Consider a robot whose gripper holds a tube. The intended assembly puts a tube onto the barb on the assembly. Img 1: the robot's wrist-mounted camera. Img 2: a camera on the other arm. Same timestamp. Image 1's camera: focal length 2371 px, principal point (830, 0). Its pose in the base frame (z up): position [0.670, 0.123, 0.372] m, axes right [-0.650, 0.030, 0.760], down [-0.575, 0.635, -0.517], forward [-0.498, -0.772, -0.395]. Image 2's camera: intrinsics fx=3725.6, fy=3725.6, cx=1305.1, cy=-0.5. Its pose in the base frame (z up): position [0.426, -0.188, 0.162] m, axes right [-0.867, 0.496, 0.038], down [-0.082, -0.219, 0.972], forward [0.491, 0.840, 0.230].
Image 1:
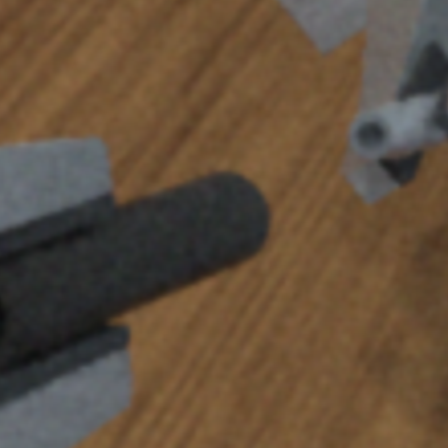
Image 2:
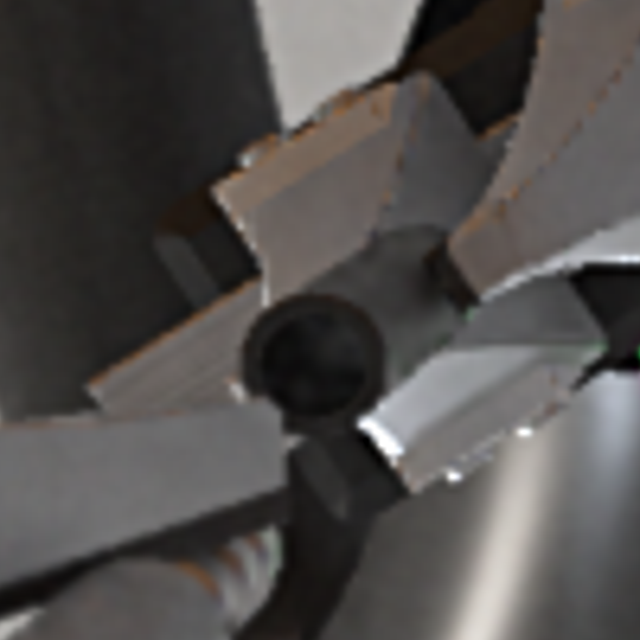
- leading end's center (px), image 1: (227, 218)
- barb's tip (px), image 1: (370, 135)
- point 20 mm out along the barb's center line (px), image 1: (285, 156)
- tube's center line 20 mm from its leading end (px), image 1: (119, 259)
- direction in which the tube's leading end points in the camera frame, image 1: [0.20, -0.08, 0.98]
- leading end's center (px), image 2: (312, 366)
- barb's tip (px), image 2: (237, 550)
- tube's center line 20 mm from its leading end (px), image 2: (367, 325)
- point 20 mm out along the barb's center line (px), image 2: (290, 498)
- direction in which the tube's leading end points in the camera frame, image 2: [0.09, 0.04, -1.00]
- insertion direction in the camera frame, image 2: [0.12, 0.01, -0.99]
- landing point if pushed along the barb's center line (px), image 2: (260, 407)
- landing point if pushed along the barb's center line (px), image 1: (318, 191)
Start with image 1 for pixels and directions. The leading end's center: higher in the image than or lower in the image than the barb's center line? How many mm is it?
lower, 4 mm
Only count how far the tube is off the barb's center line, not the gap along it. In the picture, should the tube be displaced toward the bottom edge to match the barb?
No
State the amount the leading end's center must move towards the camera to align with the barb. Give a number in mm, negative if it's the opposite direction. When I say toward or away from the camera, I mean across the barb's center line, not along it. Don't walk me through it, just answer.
7
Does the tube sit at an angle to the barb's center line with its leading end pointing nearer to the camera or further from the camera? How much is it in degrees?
nearer, 0.7°
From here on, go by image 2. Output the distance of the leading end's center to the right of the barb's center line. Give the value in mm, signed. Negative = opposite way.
1
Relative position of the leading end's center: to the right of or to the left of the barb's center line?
right
